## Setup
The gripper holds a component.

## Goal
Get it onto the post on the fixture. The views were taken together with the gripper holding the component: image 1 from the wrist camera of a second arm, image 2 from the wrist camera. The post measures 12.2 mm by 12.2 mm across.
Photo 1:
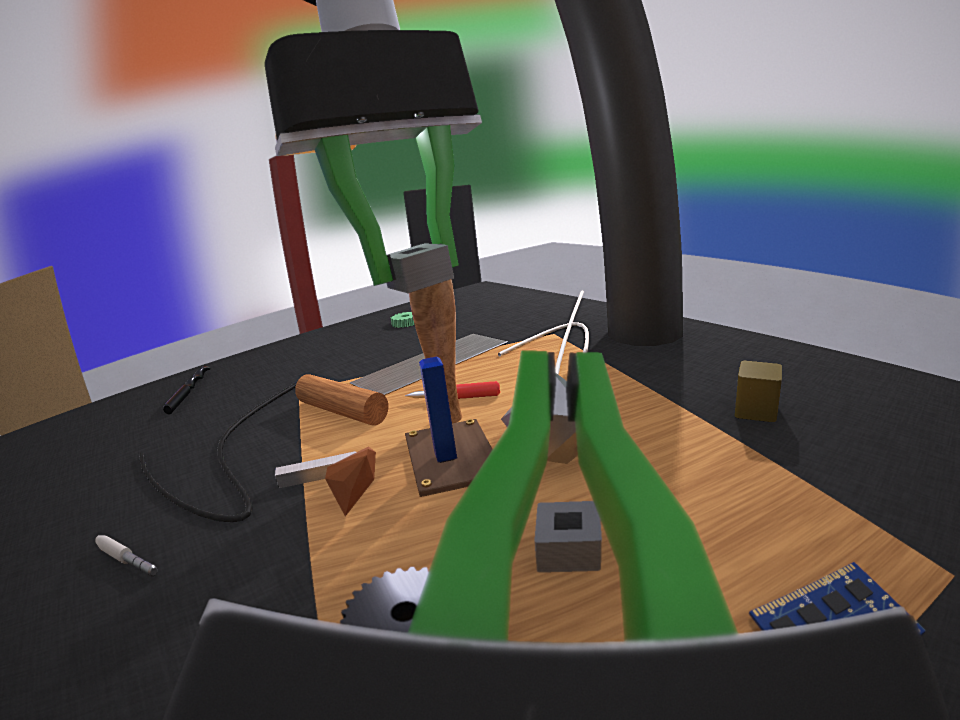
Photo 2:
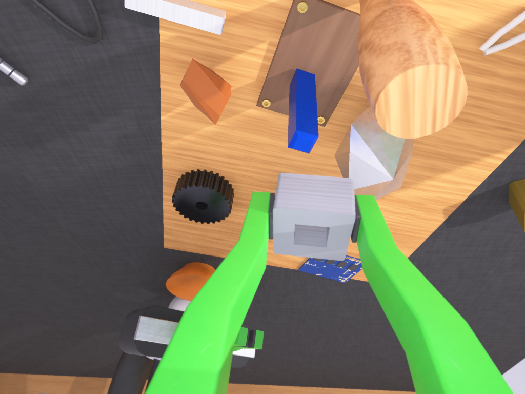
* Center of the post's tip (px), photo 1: (430,360)
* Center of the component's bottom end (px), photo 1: (420,283)
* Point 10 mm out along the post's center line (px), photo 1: (427,343)
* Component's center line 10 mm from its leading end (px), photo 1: (416,265)
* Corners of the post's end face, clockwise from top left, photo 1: (422,359), (436,356), (438,361), (424,363)
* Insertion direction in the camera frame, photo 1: [0.11, 0.93, 0.35]
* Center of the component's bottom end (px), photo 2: (313,200)
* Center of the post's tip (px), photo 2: (302,144)
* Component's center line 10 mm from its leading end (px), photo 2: (312,218)
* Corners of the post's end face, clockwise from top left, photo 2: (298,136), (313,141), (307,152), (292,148)
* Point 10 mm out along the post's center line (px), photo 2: (303,158)
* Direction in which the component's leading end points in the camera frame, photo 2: [0.14, -0.73, 0.67]
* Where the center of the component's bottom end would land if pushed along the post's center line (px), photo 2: (310,134)
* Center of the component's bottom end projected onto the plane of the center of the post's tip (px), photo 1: (430,355)
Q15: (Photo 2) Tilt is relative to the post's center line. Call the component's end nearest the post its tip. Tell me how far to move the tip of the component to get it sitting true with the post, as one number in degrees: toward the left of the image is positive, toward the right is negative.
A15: 4°
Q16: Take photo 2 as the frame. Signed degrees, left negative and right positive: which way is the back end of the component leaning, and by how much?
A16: -4°
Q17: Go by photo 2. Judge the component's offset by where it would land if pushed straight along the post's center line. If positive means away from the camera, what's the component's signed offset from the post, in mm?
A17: -6 mm
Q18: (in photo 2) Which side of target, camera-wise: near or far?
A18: Near.
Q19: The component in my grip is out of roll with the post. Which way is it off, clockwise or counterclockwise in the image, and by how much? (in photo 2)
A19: Counterclockwise, by 19°.
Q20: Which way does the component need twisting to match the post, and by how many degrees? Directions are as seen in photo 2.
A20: Clockwise, 19°
